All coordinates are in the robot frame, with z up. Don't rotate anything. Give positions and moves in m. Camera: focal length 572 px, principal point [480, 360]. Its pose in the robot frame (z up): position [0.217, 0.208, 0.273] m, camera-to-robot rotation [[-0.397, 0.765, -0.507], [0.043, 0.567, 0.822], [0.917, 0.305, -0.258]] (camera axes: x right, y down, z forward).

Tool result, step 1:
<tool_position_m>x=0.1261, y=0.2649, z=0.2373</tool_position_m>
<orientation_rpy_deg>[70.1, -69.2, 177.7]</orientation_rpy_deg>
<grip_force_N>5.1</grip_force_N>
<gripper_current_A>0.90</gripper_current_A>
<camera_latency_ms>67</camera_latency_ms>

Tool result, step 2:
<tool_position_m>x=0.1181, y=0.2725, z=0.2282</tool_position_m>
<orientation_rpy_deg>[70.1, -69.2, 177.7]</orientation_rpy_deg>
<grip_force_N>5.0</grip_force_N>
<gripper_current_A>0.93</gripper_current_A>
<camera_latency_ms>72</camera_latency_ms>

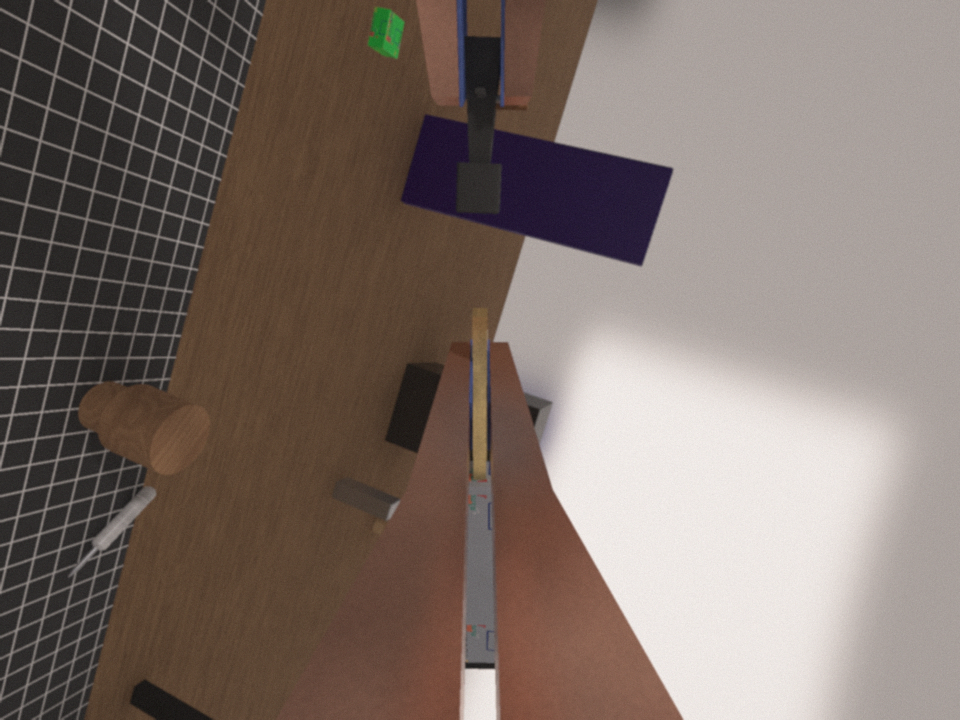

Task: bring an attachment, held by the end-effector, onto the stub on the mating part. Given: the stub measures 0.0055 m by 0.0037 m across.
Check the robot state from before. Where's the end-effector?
x=0.1181, y=0.2725, z=0.2282
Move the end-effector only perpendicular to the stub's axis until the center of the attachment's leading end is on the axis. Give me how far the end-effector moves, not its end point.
x=-0.0094, y=0.0049, z=-0.0038
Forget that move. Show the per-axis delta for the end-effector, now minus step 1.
x=-0.0080, y=0.0076, z=-0.0091
